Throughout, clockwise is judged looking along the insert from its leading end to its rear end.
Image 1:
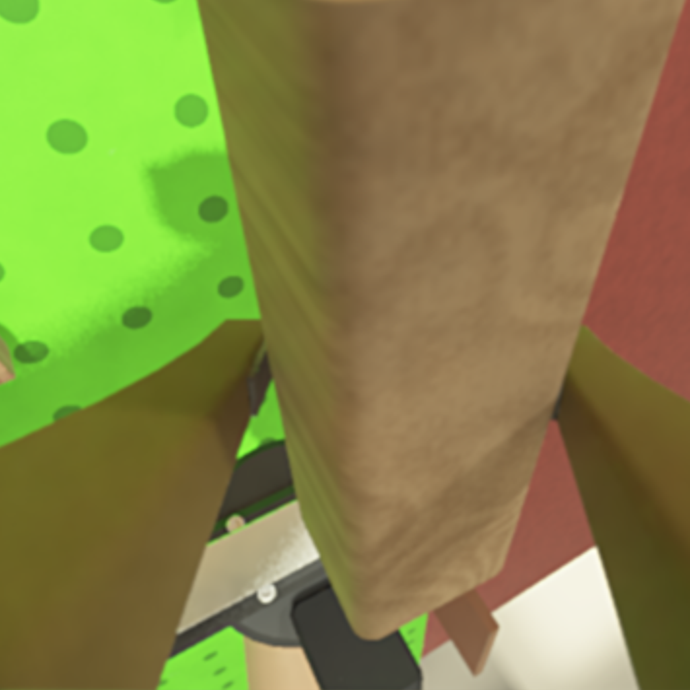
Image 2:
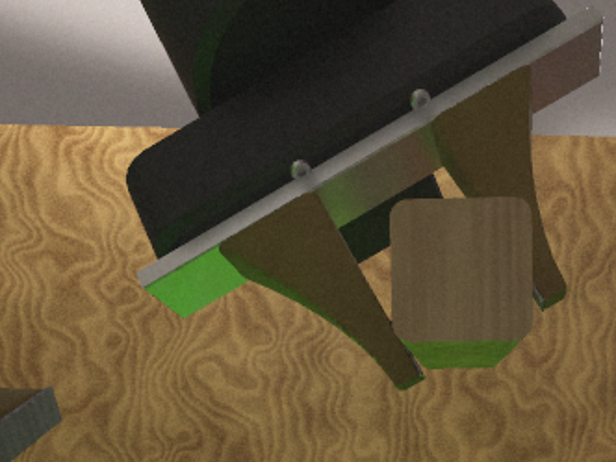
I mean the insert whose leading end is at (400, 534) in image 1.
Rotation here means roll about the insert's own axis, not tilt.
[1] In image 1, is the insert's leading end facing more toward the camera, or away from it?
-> Away

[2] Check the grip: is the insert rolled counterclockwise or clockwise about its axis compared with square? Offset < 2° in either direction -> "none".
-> Clockwise
